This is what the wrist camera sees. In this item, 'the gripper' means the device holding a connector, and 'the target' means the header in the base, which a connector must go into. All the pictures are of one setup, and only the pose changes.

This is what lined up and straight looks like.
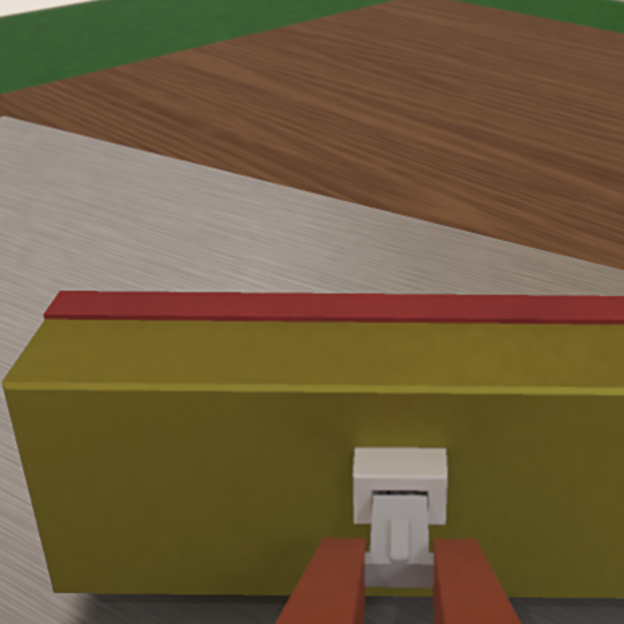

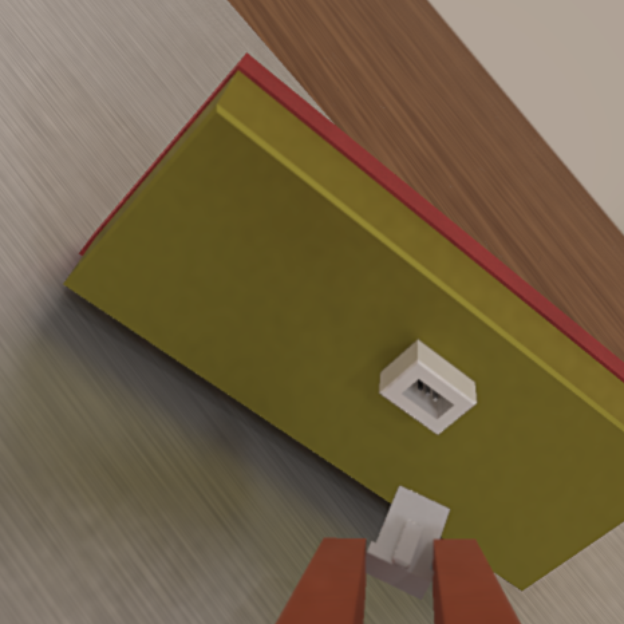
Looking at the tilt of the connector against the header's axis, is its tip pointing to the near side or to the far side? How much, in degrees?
near side, 2.6°
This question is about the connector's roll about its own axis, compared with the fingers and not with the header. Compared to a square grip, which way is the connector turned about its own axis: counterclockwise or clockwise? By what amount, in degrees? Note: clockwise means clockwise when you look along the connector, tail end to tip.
clockwise, 15.5°
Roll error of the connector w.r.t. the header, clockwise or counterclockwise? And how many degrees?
counterclockwise, 25.7°
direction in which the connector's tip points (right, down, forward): [0.31, -0.46, 0.83]

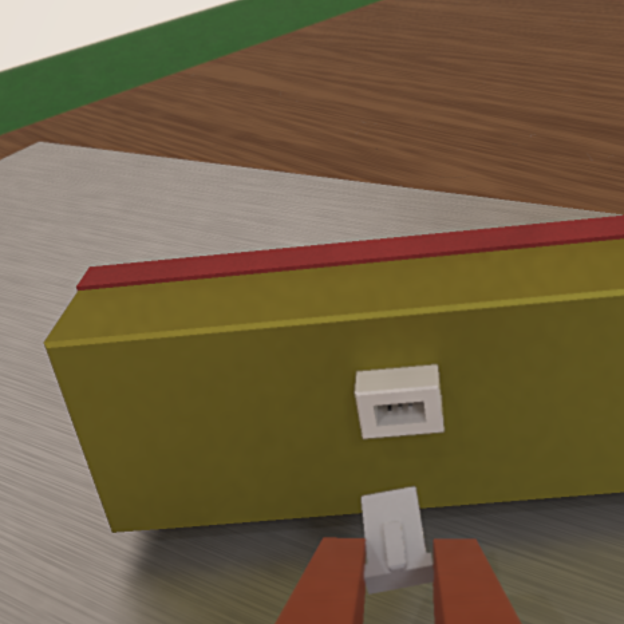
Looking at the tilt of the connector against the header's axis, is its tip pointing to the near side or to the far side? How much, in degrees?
near side, 11.0°
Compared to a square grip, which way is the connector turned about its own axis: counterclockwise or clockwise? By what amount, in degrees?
counterclockwise, 7.1°
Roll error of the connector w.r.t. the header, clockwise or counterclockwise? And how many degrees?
counterclockwise, 1.0°
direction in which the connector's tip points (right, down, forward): [-0.13, -0.59, 0.80]

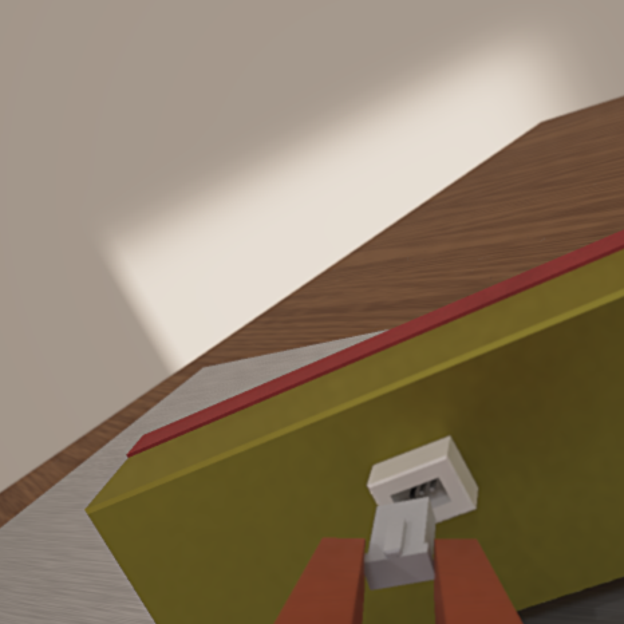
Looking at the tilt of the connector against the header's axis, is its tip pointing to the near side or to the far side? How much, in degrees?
near side, 1.1°
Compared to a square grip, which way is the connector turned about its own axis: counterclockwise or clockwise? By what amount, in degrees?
counterclockwise, 16.5°
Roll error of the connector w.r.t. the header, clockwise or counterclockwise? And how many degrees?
clockwise, 11.6°
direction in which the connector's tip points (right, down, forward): [0.09, -0.27, 0.96]

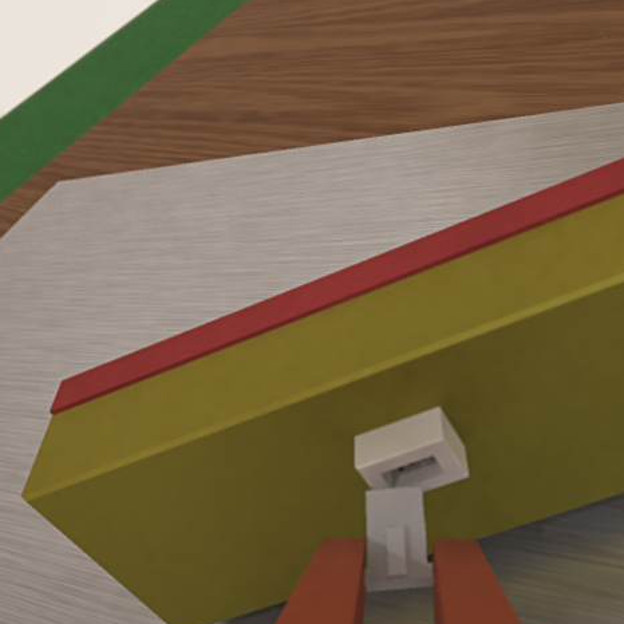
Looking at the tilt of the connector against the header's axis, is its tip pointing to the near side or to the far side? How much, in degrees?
near side, 16.8°
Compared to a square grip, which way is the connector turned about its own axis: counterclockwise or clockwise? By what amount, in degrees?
counterclockwise, 4.7°
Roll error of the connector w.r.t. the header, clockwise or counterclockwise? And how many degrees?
clockwise, 18.9°
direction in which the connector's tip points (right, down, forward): [-0.06, -0.76, 0.65]
